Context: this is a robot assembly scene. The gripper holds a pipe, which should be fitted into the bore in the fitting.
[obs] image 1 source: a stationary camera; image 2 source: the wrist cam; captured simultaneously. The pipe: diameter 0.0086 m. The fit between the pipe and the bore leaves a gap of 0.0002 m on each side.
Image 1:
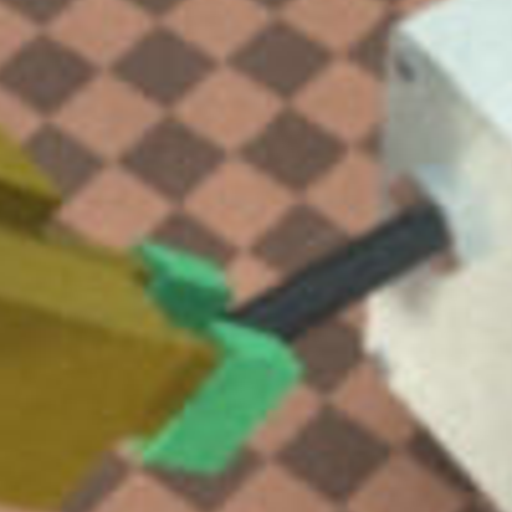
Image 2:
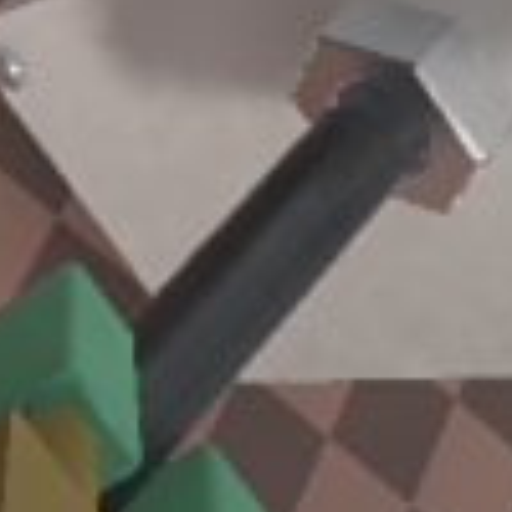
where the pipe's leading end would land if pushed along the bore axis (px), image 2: (375, 131)
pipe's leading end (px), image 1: (412, 238)
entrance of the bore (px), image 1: (424, 228)
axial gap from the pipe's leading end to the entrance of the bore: 2.2 mm
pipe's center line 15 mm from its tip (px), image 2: (253, 269)
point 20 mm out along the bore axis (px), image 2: (236, 291)
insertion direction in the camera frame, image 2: [0.64, -0.56, 0.53]
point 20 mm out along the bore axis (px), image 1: (314, 290)
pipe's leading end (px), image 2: (360, 148)
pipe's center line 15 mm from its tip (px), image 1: (330, 285)
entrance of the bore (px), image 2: (380, 128)
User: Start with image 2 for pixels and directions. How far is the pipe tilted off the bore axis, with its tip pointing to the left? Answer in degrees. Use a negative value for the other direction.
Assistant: 0
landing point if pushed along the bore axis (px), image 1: (424, 231)
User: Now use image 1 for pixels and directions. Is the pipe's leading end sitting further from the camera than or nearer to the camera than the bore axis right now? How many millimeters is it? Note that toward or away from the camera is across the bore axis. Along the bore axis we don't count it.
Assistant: further, 0.5 mm
